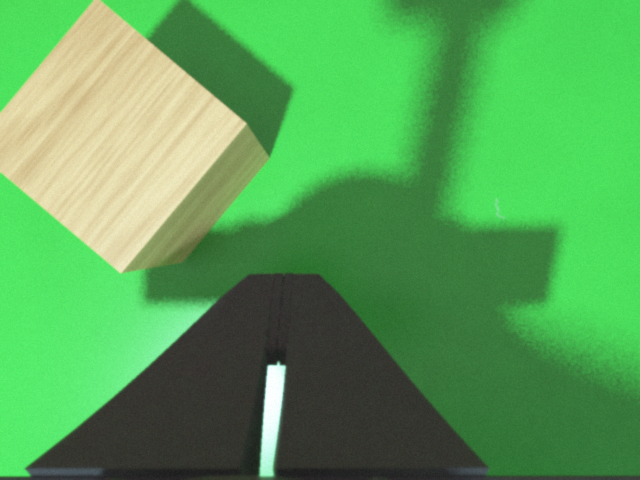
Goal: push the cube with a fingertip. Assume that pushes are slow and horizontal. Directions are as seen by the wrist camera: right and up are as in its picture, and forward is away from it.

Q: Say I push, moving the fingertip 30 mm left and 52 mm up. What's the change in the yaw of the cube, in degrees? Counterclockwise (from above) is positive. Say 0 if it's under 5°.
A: 26

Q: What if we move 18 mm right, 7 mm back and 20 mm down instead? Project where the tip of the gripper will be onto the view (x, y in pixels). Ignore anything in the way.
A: [356, 362]

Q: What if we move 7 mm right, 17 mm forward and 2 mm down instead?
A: [314, 282]

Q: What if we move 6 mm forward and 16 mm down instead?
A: [286, 335]

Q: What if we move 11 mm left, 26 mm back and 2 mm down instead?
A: [221, 303]

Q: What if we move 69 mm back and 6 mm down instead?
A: [233, 396]
